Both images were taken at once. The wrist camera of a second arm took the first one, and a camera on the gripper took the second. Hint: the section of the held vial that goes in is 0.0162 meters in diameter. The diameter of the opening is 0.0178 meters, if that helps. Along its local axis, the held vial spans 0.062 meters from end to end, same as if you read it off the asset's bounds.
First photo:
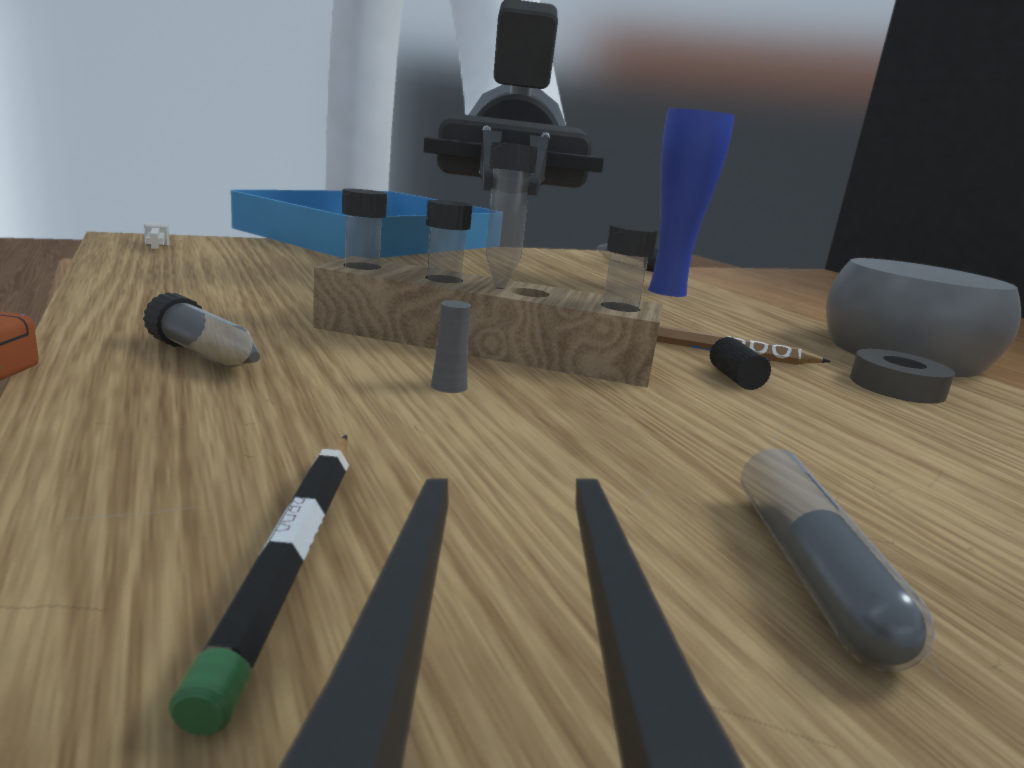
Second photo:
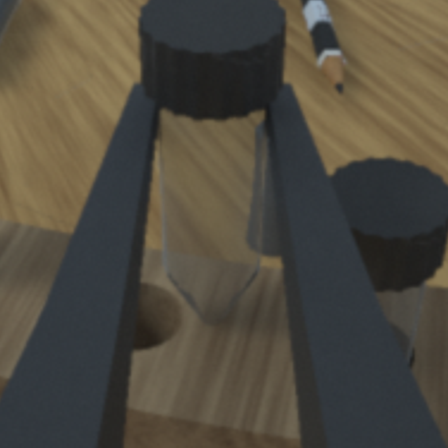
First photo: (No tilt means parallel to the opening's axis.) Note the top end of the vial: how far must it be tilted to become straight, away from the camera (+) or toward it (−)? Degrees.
-4°
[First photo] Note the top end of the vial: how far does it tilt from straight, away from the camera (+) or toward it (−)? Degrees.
4°
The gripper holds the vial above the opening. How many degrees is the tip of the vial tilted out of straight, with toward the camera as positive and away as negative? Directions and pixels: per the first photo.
+4°
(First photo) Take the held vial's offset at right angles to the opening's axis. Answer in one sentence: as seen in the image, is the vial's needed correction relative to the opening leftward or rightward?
Its needed correction is rightward.
